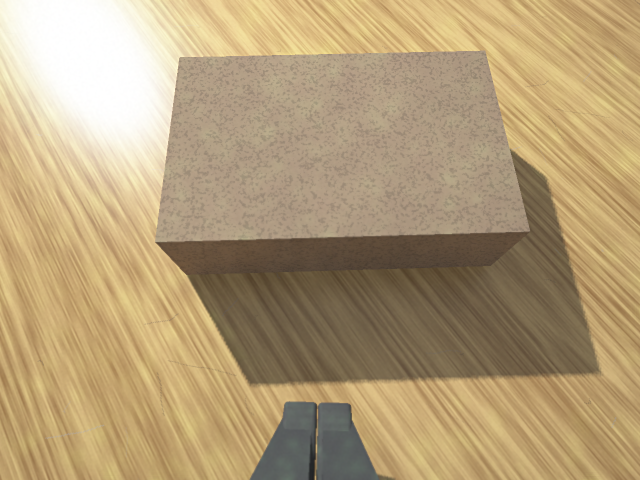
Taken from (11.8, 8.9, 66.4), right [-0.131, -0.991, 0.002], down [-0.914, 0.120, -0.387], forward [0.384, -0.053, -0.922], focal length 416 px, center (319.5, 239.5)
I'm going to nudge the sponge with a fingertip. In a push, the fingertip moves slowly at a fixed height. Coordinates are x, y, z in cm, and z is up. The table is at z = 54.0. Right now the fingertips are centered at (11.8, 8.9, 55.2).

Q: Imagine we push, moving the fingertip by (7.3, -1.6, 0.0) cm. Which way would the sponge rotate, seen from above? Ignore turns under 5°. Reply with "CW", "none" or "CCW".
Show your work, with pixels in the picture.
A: The push goes from (317, 414) to (338, 162).
In the picture, it goes mostly up.
The center of mass is at (336, 162).
The push's line passes through the center of mass.
Pushing up, through the center of mass, slides it with almost no turn.
Answer: none
